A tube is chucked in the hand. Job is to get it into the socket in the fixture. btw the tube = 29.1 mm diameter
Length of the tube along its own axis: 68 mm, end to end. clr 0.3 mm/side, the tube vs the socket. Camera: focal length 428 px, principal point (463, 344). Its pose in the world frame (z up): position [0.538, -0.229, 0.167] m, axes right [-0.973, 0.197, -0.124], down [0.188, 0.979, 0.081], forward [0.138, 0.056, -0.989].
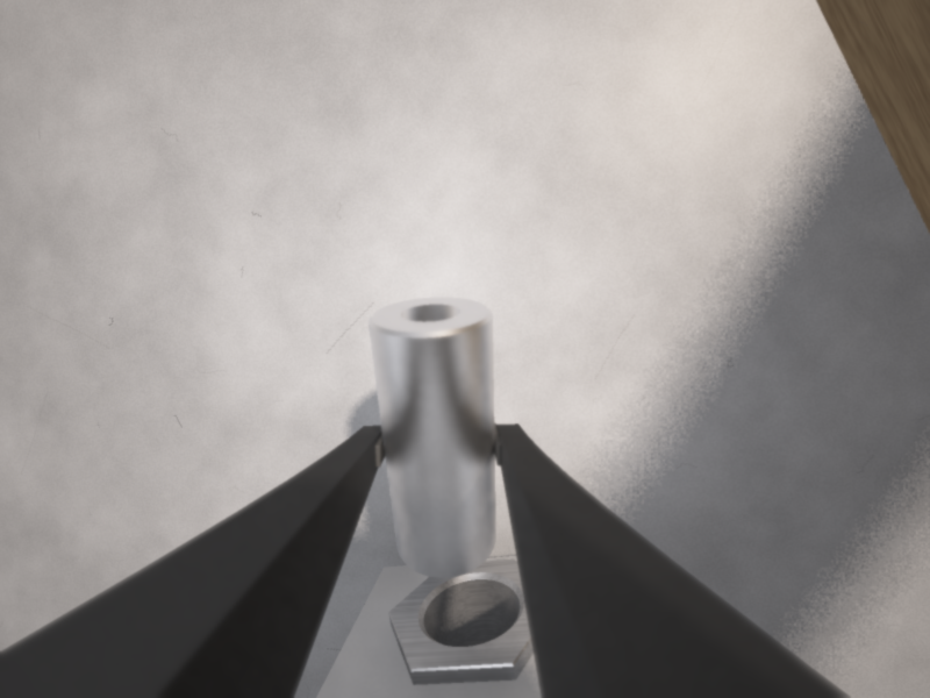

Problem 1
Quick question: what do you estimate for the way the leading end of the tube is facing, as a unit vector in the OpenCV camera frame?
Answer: [0.04, 0.93, 0.36]
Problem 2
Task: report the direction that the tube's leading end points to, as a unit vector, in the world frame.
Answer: [0.19, 0.94, -0.29]
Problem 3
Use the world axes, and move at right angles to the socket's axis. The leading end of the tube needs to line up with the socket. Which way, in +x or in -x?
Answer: -x
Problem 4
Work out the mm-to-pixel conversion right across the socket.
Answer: 3.3
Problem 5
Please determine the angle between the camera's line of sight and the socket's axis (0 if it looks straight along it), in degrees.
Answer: 55
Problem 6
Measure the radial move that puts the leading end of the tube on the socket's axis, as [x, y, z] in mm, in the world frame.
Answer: [-2.7, 0.1, -4.3]
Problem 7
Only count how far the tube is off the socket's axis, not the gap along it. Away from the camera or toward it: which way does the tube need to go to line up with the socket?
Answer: away
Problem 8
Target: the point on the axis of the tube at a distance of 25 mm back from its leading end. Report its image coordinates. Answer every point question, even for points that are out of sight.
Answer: (441, 463)
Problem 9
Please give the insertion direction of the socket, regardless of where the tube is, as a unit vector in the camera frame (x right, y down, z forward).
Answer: [0.16, 0.98, 0.06]
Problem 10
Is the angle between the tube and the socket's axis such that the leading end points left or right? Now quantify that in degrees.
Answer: 5 degrees left
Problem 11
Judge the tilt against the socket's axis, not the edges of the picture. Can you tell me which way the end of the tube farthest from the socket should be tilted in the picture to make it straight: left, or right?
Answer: Left
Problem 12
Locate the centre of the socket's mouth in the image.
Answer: (470, 605)
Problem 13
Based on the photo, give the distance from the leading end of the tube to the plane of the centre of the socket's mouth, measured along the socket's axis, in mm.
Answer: 25.1
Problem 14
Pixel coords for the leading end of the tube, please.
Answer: (446, 534)
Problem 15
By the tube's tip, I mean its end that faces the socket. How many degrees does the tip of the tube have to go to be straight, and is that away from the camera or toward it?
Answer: 19°, toward the camera
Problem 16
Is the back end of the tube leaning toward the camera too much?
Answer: Yes
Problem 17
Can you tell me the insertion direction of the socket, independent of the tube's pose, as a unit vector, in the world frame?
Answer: [0.03, 1.00, 0.00]
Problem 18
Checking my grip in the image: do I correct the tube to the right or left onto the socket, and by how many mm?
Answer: Right, 3.6 mm
